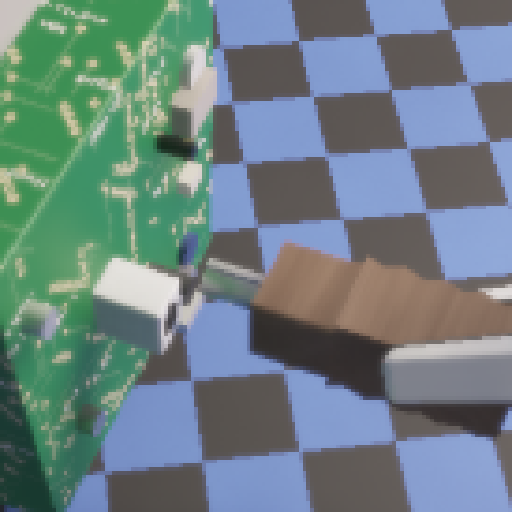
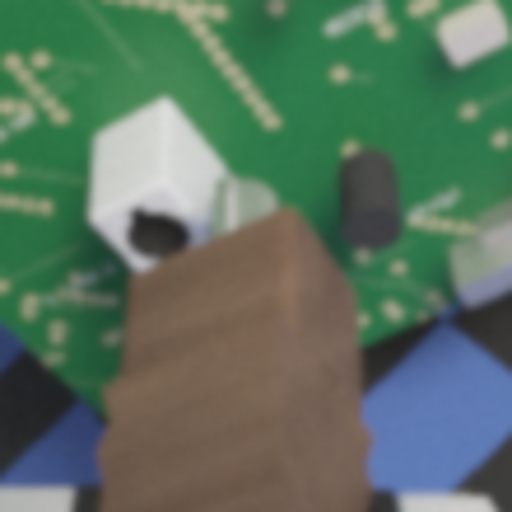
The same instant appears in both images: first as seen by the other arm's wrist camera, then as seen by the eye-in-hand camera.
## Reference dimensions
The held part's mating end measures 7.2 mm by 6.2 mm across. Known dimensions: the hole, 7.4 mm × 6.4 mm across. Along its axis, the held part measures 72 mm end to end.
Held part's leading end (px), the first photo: (207, 277)
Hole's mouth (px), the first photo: (171, 318)
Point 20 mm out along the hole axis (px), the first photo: (279, 355)
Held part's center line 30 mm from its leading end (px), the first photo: (369, 330)
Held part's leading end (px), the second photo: (244, 205)
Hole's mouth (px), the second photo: (158, 236)
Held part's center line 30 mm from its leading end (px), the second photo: (240, 452)
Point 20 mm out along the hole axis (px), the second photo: (154, 392)
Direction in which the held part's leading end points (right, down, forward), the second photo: [0.00, -0.74, 0.67]
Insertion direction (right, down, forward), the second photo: [-0.03, -0.76, 0.65]
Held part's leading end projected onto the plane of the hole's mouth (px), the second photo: (244, 187)
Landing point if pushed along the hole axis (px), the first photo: (194, 273)

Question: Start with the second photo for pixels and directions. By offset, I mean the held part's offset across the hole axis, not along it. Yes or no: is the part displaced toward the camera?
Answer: Yes

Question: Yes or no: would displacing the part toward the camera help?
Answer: No

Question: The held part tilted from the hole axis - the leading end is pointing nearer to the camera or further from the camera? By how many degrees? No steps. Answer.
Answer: Further, 1°

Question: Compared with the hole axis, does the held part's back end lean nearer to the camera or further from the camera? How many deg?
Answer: Nearer, 1°

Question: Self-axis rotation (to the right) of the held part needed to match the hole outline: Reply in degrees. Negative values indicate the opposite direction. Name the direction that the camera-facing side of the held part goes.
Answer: -2

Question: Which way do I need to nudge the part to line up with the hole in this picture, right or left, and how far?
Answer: Left, 8.1 mm

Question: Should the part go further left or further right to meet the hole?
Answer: left
